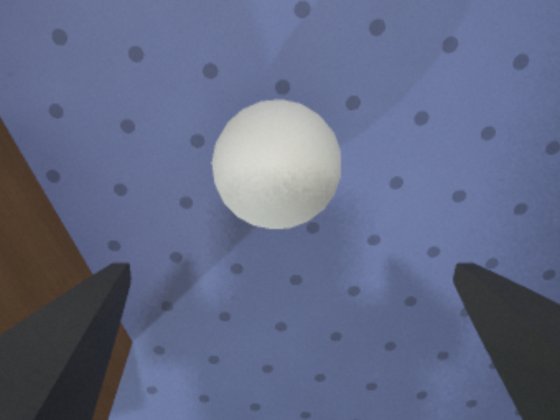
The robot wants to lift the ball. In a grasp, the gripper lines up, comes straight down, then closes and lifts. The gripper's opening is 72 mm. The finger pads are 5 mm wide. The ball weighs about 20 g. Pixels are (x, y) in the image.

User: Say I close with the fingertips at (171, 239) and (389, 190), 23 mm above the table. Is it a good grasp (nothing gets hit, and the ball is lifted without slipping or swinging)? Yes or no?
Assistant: No
